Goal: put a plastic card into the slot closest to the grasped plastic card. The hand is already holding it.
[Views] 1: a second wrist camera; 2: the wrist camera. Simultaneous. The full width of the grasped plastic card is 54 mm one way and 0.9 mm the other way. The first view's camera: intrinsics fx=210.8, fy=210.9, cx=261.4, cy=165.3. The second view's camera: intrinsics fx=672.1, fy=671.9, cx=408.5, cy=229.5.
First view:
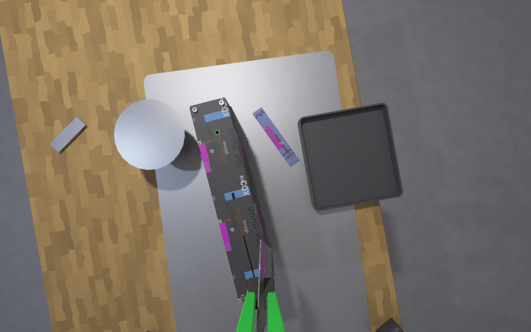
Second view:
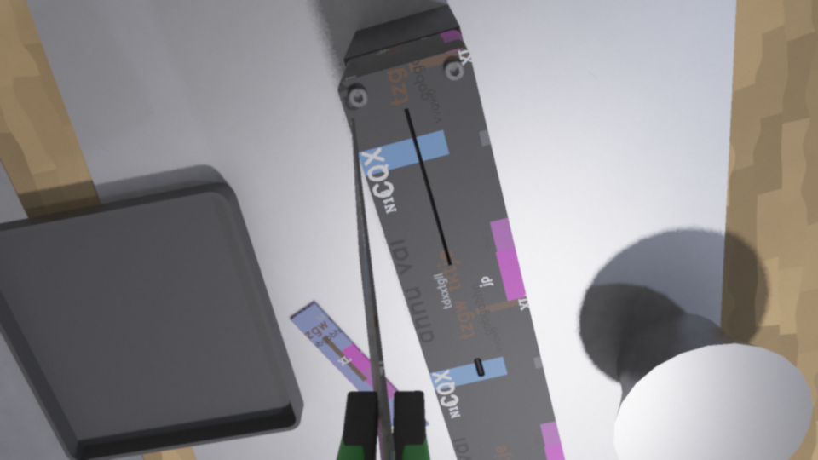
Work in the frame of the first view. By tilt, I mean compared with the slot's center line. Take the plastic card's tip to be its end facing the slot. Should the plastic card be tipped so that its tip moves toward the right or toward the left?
Its tip should move toward the left.
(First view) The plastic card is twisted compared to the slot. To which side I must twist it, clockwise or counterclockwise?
Counterclockwise
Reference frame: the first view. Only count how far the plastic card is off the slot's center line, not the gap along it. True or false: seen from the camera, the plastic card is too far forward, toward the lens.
False
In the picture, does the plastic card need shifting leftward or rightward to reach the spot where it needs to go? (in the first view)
It needs shifting leftward.
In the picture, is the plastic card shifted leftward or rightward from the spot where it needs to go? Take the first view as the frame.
It's shifted rightward.
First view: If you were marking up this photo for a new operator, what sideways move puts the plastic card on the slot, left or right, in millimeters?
Left, 21.2 mm
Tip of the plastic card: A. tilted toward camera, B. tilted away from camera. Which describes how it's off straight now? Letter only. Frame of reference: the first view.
B
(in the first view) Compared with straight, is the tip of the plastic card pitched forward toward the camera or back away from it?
The tip is pitched back away from the camera.
